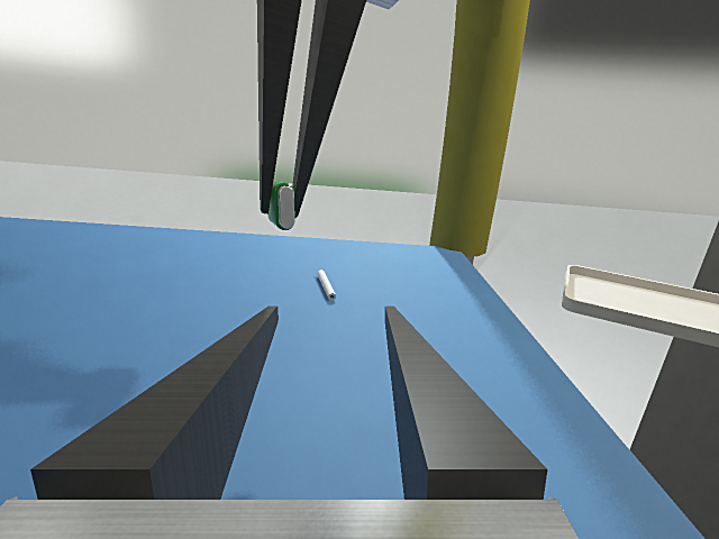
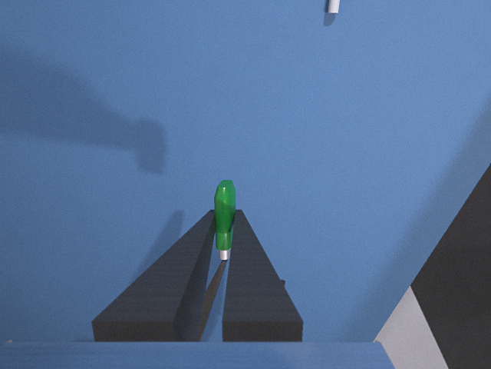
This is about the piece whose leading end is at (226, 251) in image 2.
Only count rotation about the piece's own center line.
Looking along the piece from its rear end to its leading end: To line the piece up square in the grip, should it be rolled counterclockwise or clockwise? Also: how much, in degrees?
Counterclockwise, 10°
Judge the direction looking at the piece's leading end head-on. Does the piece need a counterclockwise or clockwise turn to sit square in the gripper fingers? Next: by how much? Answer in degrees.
Clockwise, 10°
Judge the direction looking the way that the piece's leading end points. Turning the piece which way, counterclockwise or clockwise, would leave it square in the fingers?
Counterclockwise
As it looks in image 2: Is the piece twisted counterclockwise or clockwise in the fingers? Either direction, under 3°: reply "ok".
Clockwise
